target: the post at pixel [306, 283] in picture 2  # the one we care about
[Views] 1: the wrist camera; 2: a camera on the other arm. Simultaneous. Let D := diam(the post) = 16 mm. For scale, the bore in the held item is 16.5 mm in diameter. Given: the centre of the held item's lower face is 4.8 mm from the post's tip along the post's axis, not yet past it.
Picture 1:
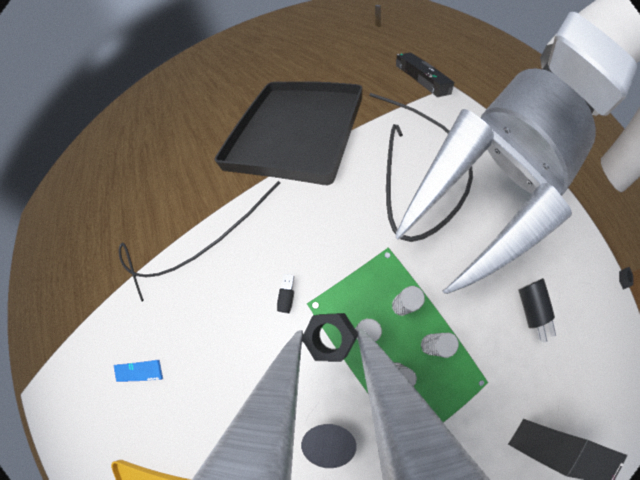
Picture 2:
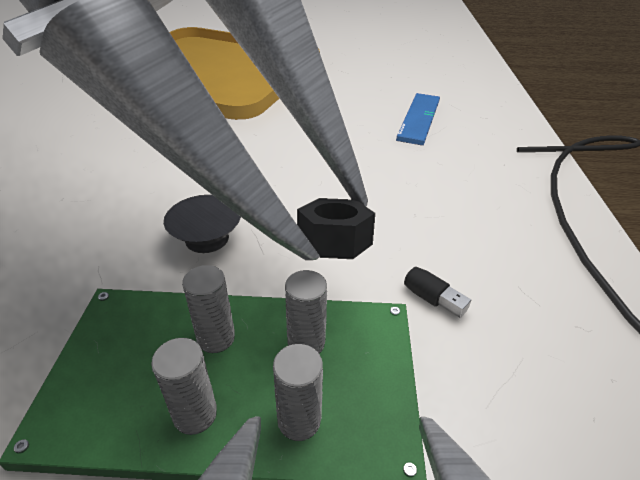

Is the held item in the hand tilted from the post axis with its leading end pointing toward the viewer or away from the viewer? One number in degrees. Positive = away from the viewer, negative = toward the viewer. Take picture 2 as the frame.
-14.8

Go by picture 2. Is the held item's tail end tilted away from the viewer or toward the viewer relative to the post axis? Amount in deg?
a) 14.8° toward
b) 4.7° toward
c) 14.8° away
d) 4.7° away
c

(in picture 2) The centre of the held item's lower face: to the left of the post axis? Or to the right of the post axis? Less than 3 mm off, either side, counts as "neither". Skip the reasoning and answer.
Right

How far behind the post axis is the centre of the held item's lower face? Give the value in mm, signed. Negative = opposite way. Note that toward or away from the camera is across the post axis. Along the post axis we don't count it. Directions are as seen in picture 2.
17.6

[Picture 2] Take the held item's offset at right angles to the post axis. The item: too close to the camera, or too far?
Too far
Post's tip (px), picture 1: (368, 331)
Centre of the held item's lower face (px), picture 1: (333, 335)
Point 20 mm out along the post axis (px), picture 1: (371, 330)
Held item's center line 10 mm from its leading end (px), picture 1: (328, 337)
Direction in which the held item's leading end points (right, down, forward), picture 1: [0.34, 0.23, 0.91]
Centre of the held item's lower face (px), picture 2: (334, 243)
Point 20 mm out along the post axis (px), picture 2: (305, 243)
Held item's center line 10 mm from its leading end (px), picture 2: (335, 219)
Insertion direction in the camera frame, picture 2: [-0.02, 0.75, 0.66]
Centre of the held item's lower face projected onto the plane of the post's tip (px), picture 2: (334, 252)
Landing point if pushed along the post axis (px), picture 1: (334, 335)
